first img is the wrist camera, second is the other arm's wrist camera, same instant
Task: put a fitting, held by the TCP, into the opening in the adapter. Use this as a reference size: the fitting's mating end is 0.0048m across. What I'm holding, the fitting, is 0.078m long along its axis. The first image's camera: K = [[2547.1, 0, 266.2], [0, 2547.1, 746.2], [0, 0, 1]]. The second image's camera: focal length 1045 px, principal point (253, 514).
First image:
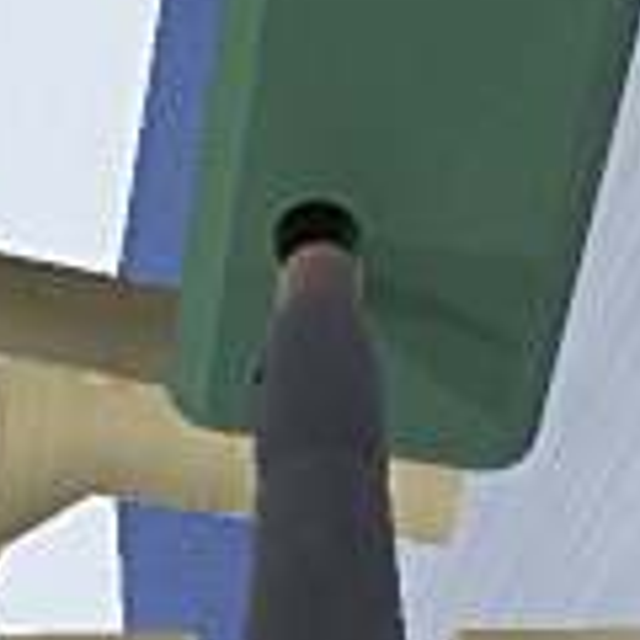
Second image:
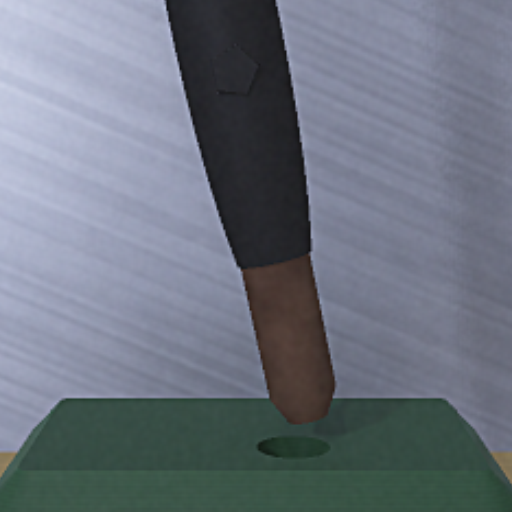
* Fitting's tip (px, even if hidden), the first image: (320, 274)
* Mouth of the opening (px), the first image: (318, 241)
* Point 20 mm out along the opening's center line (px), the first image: (302, 421)
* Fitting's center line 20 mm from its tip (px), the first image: (321, 385)
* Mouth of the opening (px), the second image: (293, 446)
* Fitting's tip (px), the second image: (308, 417)
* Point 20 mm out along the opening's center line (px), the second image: (297, 152)
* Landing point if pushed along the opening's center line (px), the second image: (307, 445)
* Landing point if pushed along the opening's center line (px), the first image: (322, 257)

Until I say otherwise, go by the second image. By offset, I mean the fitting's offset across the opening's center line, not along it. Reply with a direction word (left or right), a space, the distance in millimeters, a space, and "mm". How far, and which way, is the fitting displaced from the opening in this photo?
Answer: right 1 mm

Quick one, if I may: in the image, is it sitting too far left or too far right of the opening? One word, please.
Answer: right

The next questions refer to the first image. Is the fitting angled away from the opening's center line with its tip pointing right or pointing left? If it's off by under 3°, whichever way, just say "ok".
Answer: ok

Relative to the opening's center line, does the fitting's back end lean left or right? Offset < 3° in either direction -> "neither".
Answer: neither

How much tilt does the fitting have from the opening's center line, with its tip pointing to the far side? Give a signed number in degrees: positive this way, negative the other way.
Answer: 12
